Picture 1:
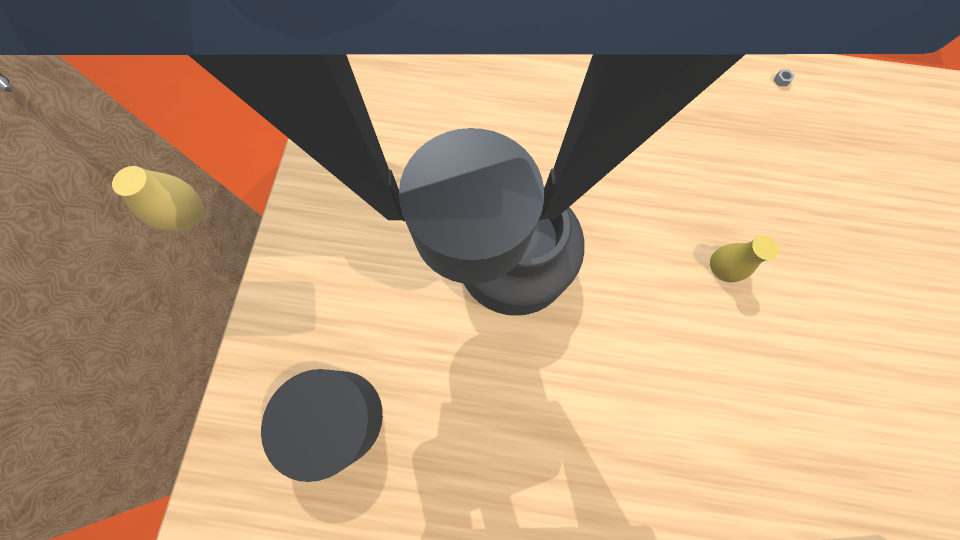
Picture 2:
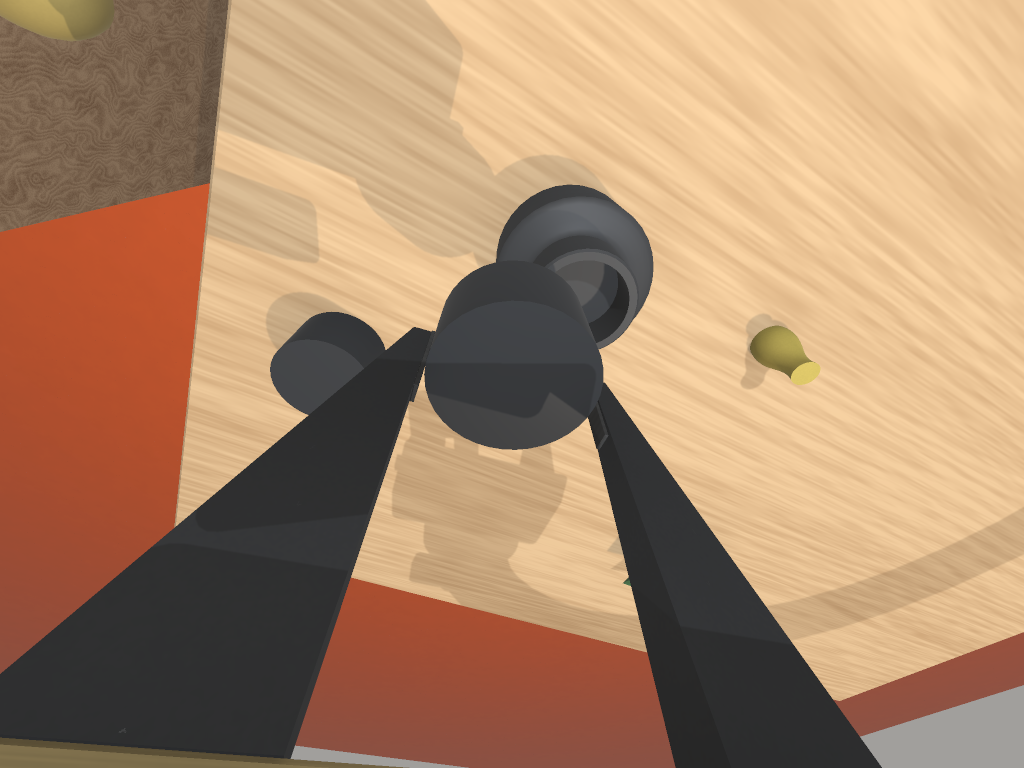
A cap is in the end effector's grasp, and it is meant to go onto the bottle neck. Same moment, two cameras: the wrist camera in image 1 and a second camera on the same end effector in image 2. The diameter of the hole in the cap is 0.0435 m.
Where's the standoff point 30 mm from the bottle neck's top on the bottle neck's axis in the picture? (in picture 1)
(536, 192)

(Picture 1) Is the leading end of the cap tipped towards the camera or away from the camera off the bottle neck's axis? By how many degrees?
0°

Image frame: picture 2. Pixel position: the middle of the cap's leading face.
(512, 331)

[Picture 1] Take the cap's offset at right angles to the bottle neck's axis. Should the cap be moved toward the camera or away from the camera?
away from the camera

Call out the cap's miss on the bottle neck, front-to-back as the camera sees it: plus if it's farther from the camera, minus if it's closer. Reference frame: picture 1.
-13.8 mm

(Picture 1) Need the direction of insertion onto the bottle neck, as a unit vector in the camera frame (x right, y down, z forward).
[-0.01, 0.28, 0.96]

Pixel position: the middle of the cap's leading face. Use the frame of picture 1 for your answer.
(472, 226)

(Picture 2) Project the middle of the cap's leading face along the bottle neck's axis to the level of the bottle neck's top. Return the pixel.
(511, 308)

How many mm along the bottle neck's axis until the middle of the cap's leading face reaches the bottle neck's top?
19.1 mm

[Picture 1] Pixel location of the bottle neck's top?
(526, 223)

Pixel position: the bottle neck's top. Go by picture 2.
(583, 306)

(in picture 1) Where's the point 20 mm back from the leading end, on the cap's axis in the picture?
(471, 205)

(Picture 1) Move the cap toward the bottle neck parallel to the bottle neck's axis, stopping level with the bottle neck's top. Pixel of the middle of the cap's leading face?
(472, 242)

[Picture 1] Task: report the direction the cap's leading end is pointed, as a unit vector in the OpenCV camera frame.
[-0.01, 0.28, 0.96]

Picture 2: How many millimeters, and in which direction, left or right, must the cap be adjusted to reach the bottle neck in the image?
25.9 mm, right
